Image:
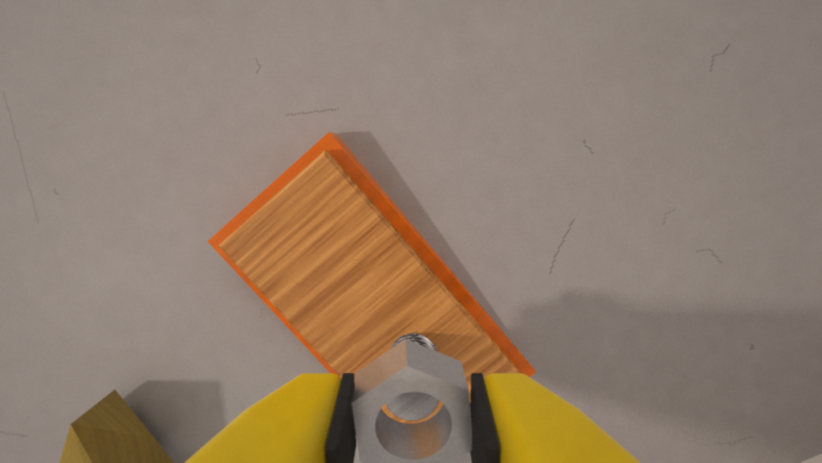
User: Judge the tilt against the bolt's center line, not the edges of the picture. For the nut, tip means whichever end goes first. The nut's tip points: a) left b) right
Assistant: a

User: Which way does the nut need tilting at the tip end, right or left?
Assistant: Right

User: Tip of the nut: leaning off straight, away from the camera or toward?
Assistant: Toward

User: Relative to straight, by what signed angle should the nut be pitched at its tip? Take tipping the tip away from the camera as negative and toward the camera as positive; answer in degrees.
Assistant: -4°

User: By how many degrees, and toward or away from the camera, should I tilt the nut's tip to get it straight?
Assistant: 4 degrees, away from the camera.

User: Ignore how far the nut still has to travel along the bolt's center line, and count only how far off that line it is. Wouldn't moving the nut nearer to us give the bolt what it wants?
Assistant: No

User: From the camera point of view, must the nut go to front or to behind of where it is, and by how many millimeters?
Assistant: To behind, 5 mm
